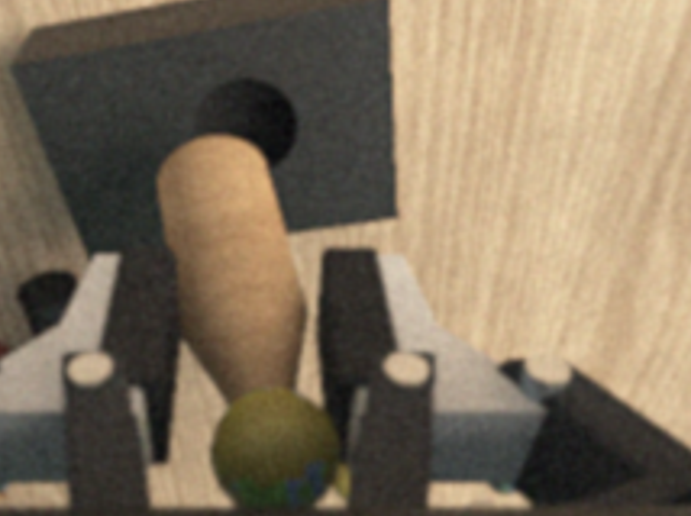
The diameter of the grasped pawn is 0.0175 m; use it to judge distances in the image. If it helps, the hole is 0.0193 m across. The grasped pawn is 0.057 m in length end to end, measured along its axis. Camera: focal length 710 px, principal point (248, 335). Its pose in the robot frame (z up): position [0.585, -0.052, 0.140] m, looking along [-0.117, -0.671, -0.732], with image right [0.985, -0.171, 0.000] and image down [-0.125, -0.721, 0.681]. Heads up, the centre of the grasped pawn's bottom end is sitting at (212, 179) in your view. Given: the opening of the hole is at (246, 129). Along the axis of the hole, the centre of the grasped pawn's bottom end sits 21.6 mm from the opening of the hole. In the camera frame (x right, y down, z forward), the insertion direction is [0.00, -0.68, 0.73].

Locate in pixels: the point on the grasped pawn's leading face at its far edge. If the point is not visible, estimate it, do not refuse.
(210, 217)

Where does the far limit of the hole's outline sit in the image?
(243, 175)

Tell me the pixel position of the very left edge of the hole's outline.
(193, 126)

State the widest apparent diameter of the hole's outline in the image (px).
104 px

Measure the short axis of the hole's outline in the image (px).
97 px

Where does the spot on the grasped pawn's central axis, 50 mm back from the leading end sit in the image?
(276, 458)

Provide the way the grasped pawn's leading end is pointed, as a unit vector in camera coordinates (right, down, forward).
[-0.18, -0.79, 0.58]

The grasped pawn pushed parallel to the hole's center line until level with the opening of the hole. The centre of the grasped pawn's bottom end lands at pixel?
(216, 117)

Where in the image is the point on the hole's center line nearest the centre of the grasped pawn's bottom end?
(245, 191)

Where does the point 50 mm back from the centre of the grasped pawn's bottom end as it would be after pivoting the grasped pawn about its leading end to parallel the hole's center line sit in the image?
(195, 418)

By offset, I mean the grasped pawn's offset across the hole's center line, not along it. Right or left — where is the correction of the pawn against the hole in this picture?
Right

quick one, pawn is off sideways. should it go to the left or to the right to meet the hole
to the right

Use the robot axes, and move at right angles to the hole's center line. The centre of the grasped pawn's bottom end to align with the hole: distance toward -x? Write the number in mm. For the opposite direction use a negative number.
-5

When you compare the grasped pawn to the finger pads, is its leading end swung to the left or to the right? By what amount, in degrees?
left, 10 degrees

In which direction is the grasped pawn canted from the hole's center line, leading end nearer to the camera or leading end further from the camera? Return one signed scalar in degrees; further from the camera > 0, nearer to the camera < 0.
-10

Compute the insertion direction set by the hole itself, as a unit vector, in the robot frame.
[0.00, 0.00, -1.00]

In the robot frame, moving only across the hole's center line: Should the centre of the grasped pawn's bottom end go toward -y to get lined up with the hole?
yes

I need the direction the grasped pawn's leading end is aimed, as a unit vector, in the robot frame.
[-0.15, 0.21, -0.97]

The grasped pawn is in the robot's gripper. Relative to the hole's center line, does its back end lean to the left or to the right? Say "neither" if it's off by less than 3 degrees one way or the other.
right
